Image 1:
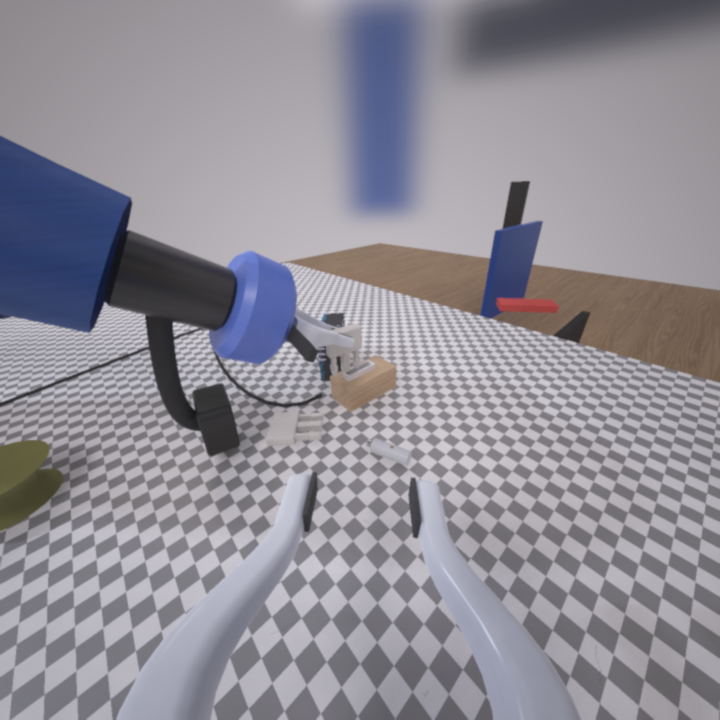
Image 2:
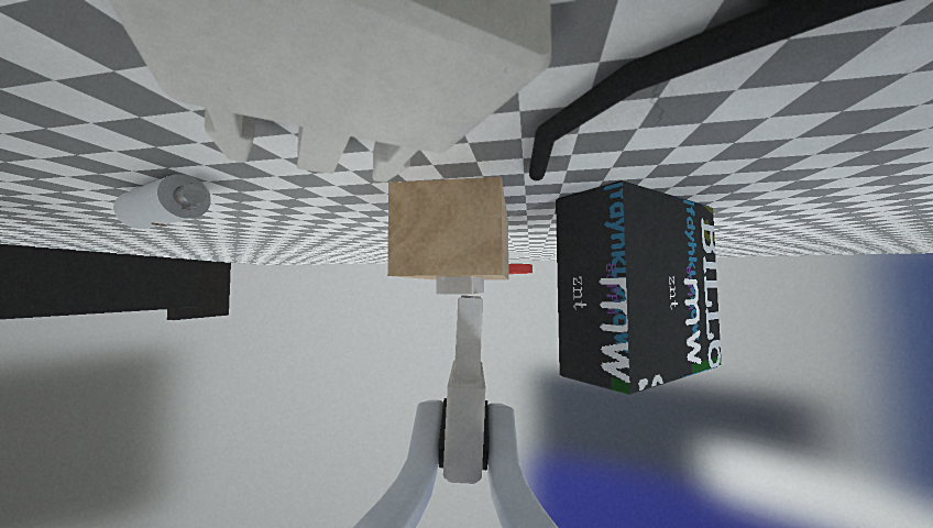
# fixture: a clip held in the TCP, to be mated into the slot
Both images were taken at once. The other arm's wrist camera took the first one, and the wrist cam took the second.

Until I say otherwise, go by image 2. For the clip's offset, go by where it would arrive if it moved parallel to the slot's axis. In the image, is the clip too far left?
No

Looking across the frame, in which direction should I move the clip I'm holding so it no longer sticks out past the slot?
To the left.

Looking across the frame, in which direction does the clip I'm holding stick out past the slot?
To the right.

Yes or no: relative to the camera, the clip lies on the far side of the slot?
No

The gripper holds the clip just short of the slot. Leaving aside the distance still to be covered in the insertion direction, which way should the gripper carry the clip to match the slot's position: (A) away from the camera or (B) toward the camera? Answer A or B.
A

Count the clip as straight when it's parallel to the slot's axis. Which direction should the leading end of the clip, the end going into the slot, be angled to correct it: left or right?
left

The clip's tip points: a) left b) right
b
